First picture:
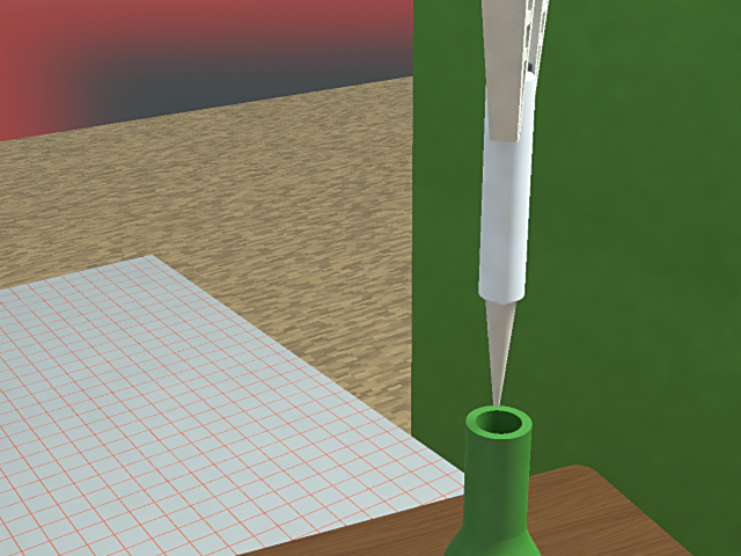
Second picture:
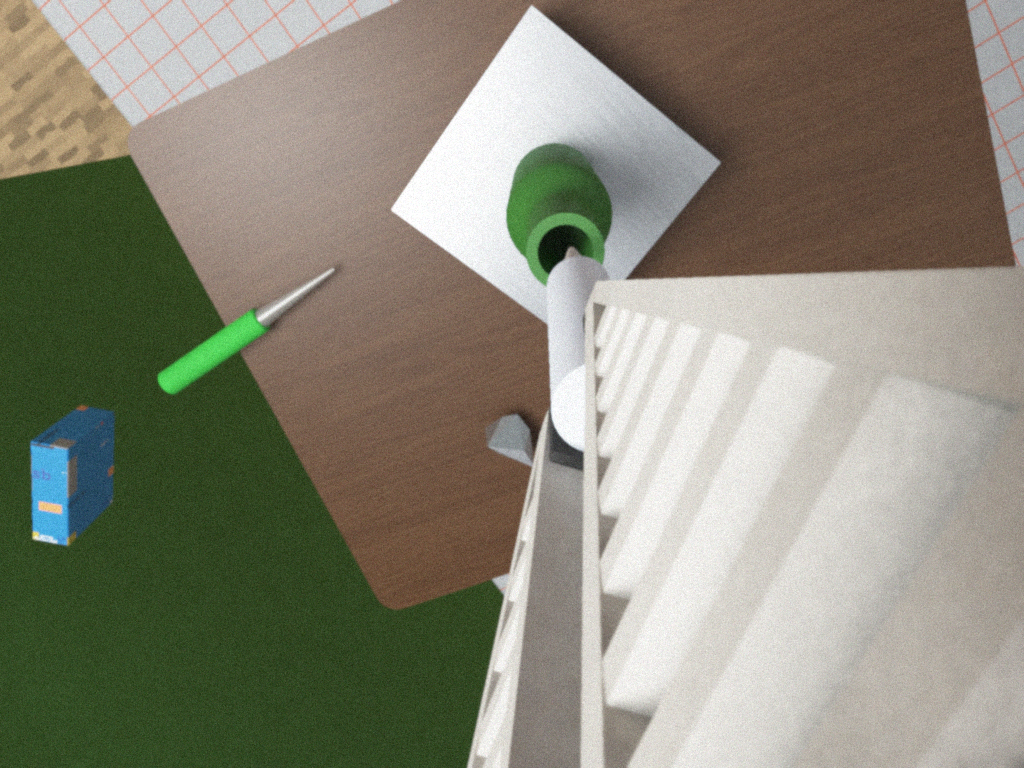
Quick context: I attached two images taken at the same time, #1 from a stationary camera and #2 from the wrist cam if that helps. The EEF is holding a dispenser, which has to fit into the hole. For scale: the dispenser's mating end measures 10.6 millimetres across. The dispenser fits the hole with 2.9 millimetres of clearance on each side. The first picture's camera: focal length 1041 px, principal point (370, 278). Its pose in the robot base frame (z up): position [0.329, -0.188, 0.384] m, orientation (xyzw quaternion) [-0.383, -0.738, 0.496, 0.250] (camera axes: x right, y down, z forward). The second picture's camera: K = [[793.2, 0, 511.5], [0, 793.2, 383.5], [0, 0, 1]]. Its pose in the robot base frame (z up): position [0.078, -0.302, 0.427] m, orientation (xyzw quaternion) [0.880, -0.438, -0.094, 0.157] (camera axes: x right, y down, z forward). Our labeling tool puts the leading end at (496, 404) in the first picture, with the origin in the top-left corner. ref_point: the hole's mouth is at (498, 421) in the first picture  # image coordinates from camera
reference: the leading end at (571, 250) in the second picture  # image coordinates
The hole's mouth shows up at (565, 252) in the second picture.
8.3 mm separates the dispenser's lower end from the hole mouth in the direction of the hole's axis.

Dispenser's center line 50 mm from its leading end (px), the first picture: (502, 270)
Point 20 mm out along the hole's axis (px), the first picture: (501, 371)
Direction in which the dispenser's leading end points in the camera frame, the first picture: [0.01, 0.93, 0.38]
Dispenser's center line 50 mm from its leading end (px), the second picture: (580, 297)
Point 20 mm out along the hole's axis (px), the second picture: (568, 267)
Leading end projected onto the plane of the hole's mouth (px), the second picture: (570, 244)
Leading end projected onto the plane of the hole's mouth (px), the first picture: (495, 425)

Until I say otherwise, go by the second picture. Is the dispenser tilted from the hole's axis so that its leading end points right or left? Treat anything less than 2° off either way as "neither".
neither

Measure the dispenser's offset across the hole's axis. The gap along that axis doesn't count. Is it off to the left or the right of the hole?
right

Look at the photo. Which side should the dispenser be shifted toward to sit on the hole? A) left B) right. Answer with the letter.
A

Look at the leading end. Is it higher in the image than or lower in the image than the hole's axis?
Higher

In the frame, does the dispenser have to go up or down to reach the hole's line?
It has to go down in the frame.
